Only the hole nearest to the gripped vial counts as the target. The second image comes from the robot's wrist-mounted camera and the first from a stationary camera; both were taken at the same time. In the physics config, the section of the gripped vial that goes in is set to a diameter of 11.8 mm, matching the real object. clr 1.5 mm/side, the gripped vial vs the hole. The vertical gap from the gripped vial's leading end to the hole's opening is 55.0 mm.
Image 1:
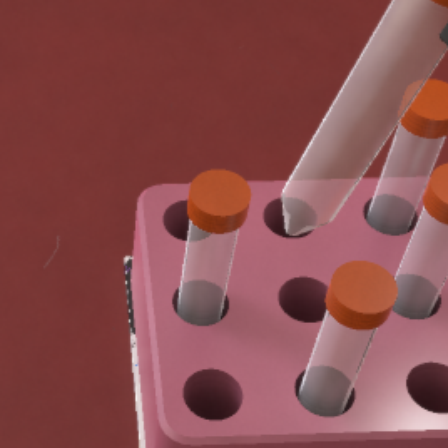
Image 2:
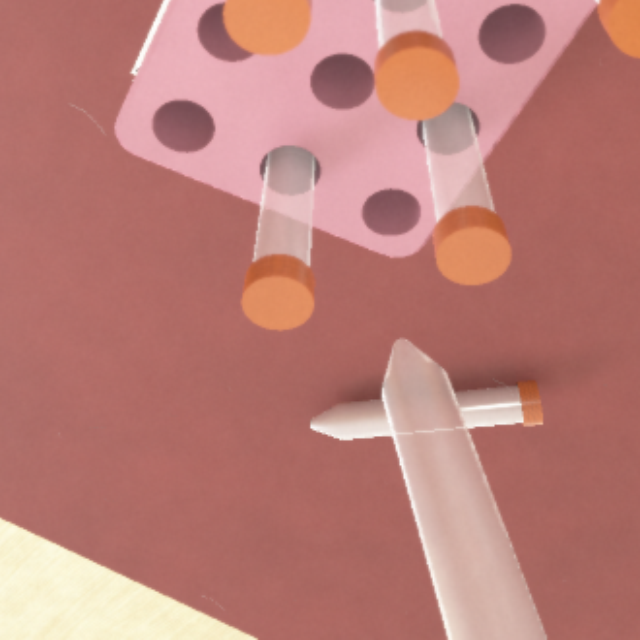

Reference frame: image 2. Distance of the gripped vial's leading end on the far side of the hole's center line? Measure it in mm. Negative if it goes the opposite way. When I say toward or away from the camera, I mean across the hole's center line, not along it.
-13.6
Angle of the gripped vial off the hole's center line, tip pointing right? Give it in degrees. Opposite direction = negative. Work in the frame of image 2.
-10
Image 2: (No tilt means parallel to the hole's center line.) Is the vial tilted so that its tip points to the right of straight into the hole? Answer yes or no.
no
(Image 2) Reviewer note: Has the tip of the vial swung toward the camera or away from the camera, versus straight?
The tip has swung 4° away from the camera.
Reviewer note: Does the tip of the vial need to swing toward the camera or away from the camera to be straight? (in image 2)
The tip needs to swing 4° toward the camera.
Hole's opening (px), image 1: x=212, y=394
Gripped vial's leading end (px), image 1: x=292, y=230
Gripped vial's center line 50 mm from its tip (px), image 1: x=390, y=73
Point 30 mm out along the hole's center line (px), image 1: x=227, y=326
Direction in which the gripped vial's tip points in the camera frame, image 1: [-0.14, 0.48, 0.86]
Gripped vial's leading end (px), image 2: x=401, y=344
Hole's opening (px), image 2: x=391, y=212
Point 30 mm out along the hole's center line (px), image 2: x=398, y=300
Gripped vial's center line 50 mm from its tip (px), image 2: x=489, y=614
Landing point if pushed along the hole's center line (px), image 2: x=387, y=168
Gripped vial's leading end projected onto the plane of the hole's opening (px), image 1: x=255, y=367
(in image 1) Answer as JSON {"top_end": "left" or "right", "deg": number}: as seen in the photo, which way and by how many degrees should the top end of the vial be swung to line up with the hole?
{"top_end": "left", "deg": 10}
